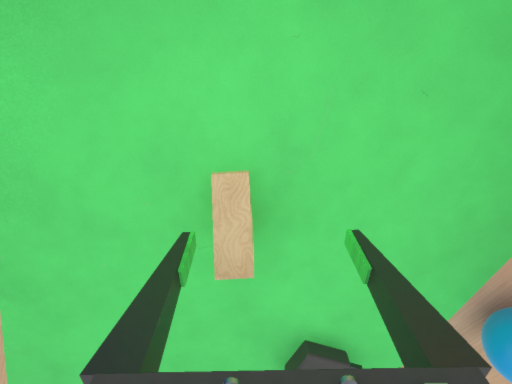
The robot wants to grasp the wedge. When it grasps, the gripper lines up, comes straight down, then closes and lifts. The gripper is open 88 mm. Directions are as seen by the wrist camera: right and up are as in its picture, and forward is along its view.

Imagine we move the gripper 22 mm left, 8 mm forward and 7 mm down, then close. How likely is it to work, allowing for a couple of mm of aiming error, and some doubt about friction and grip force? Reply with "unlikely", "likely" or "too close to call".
likely
